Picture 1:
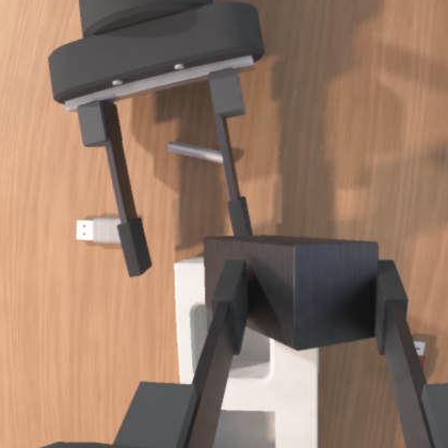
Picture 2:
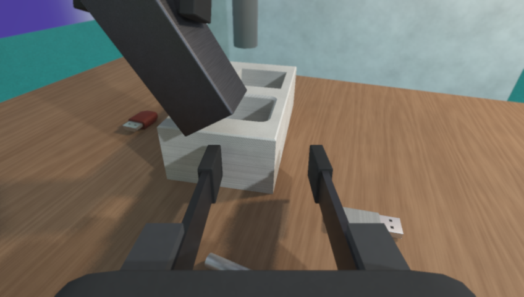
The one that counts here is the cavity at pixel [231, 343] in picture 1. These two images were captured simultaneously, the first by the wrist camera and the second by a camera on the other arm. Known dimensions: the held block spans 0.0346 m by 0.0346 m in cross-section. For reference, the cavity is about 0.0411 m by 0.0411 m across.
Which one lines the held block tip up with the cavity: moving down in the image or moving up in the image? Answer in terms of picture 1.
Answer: down
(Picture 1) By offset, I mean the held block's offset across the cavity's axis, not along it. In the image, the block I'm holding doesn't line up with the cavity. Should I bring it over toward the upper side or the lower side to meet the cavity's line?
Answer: lower
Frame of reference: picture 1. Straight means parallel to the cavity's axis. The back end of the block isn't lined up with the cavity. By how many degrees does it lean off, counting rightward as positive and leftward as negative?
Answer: +32°
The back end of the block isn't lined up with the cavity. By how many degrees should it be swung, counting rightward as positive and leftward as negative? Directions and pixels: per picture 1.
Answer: -32°
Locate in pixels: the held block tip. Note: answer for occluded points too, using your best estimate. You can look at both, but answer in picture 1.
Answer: (237, 270)
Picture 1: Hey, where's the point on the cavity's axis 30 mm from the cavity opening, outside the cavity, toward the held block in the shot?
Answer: (221, 359)
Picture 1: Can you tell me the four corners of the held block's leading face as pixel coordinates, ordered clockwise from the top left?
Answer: (203, 236), (268, 234), (268, 302), (204, 308)
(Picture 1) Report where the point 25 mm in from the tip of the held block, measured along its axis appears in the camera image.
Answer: (258, 275)
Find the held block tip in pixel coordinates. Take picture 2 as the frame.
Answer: (217, 112)
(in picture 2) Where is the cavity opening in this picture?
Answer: (243, 105)
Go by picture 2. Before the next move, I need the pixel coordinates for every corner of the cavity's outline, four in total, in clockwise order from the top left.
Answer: (224, 92), (275, 97), (266, 121), (207, 114)
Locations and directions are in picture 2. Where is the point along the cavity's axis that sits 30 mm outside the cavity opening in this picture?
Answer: (243, 65)
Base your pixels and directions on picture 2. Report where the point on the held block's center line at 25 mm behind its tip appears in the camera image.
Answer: (192, 76)
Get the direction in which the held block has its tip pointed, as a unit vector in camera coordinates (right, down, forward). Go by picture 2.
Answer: [0.50, 0.78, 0.39]
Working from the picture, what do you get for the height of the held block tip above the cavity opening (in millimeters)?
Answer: 13.0
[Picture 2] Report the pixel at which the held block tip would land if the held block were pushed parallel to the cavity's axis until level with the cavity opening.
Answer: (218, 131)
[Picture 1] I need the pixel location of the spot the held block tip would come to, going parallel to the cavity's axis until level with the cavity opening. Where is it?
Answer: (240, 267)
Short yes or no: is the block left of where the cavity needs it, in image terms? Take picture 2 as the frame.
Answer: Yes
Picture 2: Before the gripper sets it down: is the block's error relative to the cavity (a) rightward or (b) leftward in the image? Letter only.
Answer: b
